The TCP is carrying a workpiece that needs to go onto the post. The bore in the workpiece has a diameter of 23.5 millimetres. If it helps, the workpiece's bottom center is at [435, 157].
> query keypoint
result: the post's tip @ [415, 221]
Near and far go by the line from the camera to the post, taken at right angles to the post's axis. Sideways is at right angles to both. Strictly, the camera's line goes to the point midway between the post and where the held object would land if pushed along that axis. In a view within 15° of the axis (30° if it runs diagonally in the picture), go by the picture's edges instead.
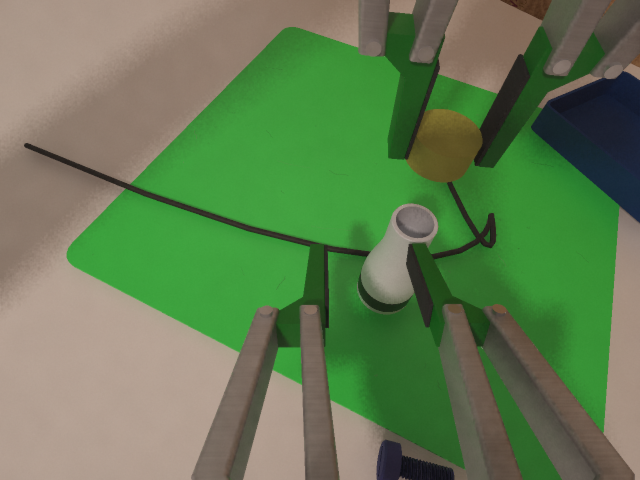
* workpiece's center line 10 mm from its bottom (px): [444, 139]
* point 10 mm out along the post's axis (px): [421, 209]
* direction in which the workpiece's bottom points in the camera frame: [-0.09, 0.52, 0.85]
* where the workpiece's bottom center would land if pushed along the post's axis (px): [414, 205]

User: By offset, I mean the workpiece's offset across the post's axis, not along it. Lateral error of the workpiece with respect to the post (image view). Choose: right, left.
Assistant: Left

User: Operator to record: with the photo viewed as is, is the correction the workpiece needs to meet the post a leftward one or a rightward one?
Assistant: Rightward

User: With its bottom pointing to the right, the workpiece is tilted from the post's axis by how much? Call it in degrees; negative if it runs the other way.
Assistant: -2

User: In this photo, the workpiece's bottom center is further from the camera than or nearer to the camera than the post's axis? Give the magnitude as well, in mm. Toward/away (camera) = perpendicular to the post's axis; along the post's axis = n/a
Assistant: 9.0 mm further

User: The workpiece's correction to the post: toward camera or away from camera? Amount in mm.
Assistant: Toward camera, 9.0 mm.
